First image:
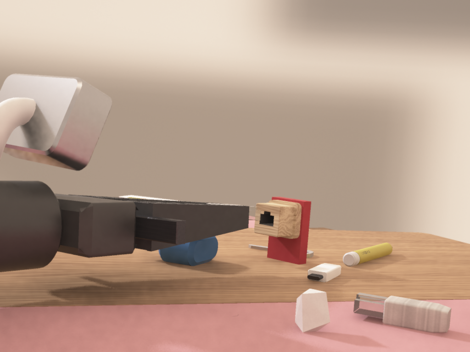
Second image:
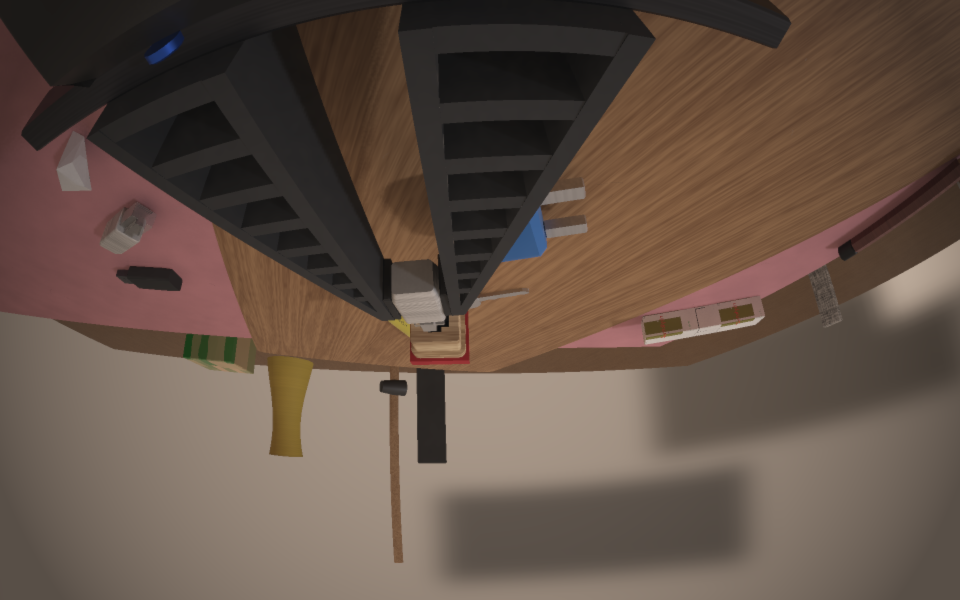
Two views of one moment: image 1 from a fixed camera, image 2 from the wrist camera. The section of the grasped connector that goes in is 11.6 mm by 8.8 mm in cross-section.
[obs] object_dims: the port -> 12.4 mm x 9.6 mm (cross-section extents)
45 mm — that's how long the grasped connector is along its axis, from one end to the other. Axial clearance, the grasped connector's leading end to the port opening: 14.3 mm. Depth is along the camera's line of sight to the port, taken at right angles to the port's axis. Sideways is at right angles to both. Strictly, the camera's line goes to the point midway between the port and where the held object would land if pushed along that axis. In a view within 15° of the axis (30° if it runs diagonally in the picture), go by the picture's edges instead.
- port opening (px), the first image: (266, 219)
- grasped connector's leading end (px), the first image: (254, 214)
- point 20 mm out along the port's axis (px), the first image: (247, 221)
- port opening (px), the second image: (434, 319)
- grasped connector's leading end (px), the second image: (429, 317)
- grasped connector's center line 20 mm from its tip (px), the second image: (423, 302)
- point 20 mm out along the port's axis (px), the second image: (429, 303)
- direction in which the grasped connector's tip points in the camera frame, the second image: [-0.02, 0.31, 0.95]
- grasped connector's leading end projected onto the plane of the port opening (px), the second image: (433, 328)
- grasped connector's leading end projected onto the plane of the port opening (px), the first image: (267, 214)

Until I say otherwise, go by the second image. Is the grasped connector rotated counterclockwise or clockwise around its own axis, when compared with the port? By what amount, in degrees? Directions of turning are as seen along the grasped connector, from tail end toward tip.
3 deg counterclockwise

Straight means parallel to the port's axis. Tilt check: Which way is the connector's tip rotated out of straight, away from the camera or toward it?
The tip is rotated 3° away from the camera.

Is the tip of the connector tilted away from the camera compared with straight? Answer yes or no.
yes

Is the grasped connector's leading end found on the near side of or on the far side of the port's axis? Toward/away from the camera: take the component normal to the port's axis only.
near side

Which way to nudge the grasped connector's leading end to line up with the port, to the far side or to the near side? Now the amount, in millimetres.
3.7 mm to the far side
